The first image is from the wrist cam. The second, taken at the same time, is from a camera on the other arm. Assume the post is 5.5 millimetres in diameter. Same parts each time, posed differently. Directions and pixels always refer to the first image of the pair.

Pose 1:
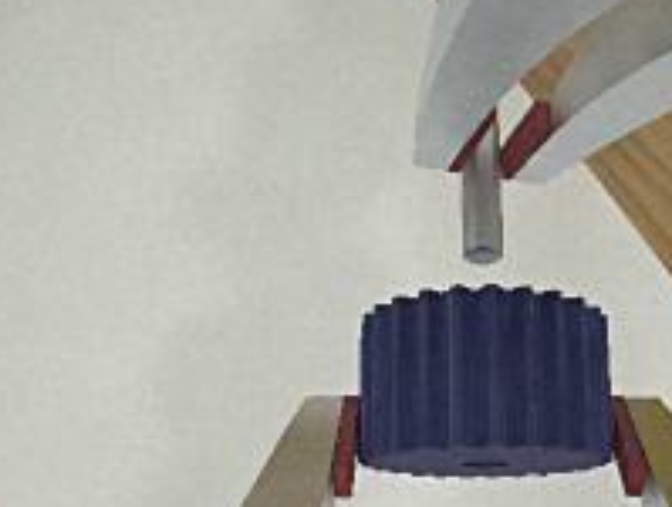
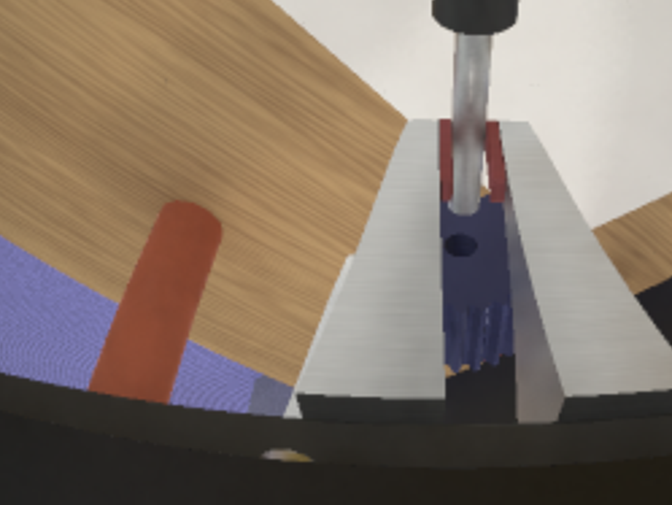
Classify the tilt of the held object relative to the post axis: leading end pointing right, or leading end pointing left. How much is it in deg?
0.0°
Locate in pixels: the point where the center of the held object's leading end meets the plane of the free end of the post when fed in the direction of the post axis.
[482, 258]

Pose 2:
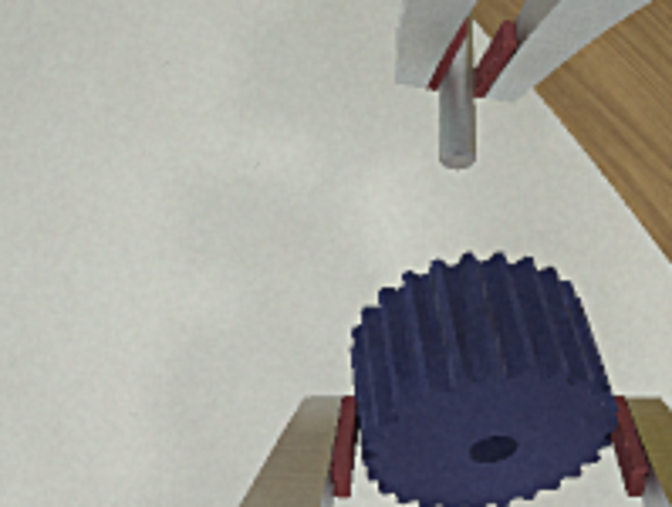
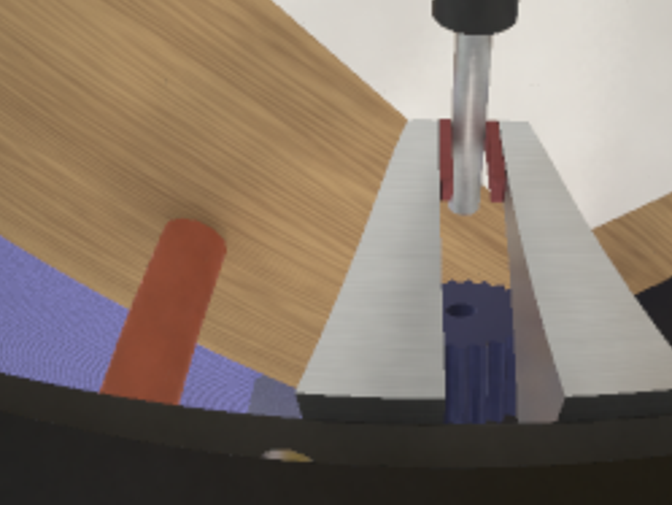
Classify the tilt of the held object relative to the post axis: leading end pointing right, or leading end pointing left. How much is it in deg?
left, 9.3°
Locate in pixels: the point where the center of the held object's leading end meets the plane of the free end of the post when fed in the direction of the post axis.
[465, 160]

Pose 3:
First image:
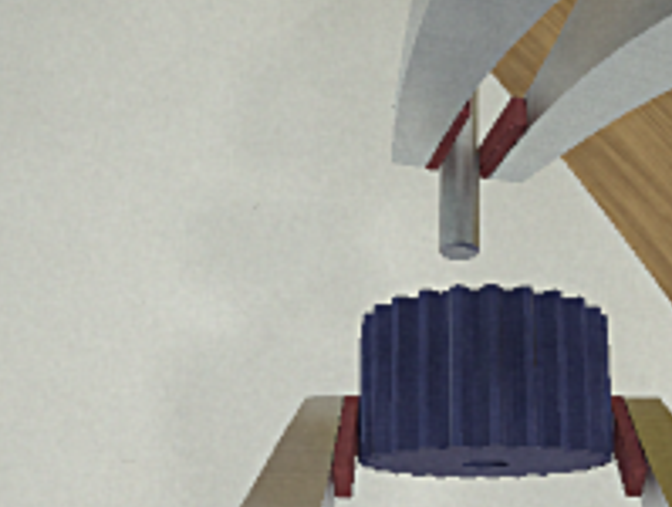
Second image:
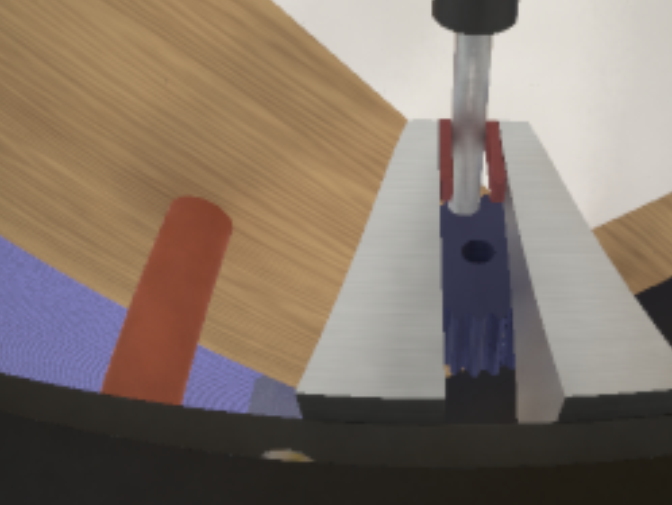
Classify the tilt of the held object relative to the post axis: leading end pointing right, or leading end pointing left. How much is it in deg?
left, 0.6°
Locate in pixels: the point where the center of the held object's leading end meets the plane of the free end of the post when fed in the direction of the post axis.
[483, 254]

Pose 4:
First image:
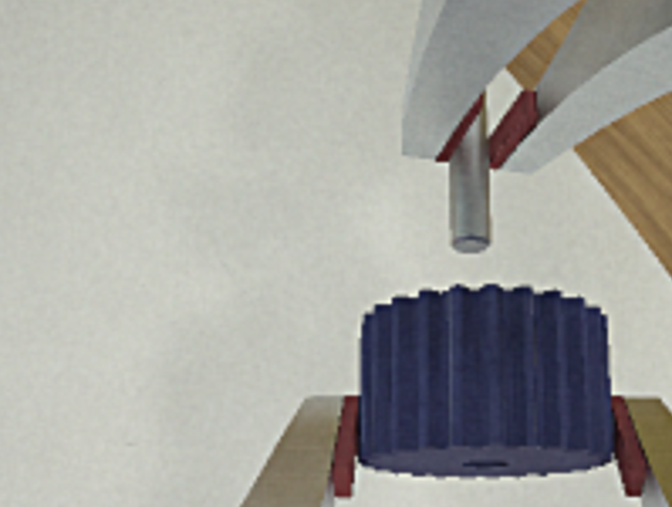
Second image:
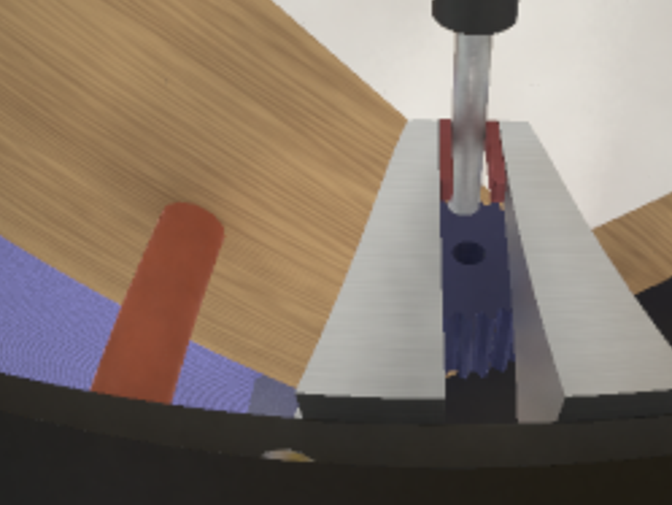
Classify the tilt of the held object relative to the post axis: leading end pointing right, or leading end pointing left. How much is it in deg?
0.0°
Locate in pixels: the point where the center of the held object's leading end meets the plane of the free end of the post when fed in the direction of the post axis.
[482, 247]

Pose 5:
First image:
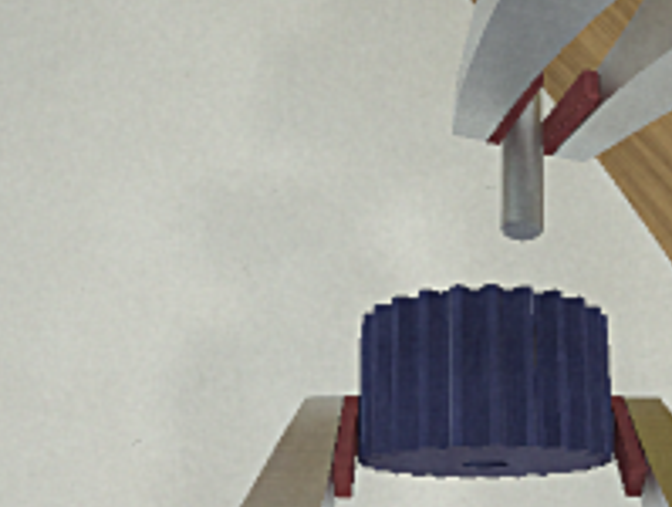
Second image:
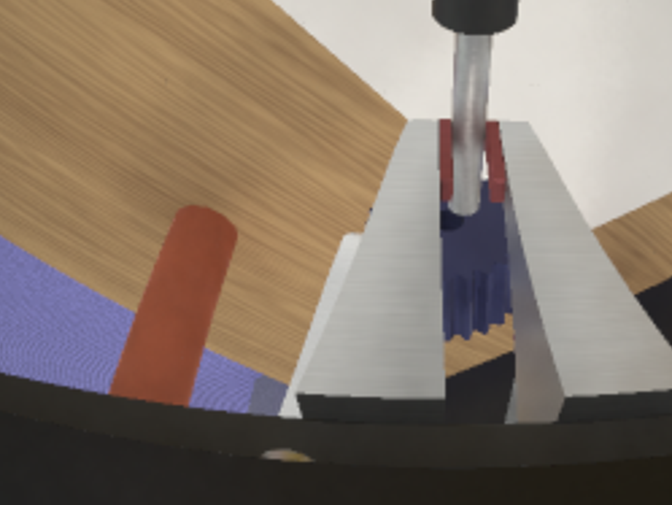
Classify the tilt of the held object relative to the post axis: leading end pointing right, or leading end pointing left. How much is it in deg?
left, 2.3°
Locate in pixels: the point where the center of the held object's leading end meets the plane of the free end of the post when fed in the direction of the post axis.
[485, 253]
